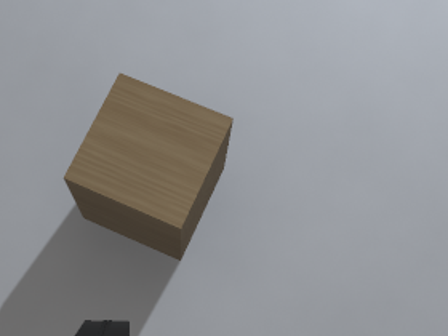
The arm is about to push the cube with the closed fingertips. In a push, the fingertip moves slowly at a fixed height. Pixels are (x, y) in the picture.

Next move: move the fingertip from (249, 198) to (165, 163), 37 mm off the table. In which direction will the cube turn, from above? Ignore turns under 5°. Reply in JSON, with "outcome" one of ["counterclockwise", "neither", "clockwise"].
{"outcome": "neither"}
